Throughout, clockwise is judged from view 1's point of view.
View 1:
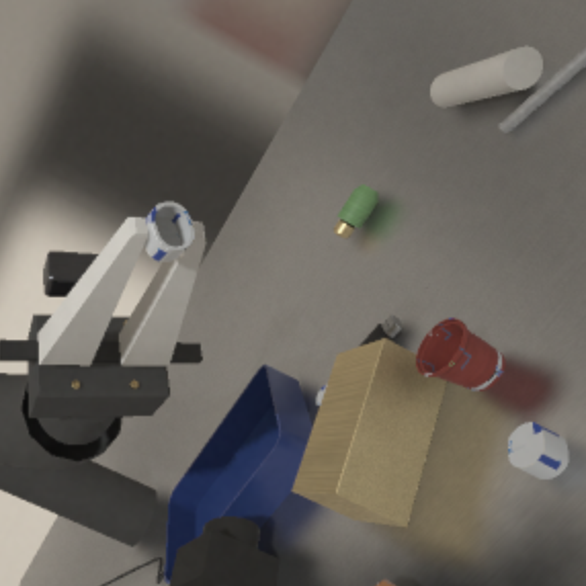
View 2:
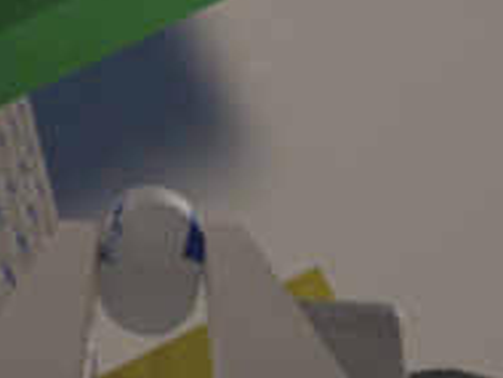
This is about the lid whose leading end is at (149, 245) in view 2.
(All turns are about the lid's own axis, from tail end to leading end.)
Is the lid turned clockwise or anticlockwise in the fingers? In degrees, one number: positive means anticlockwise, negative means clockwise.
16.1
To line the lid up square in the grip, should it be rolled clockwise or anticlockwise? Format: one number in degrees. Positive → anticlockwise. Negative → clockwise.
-16.1
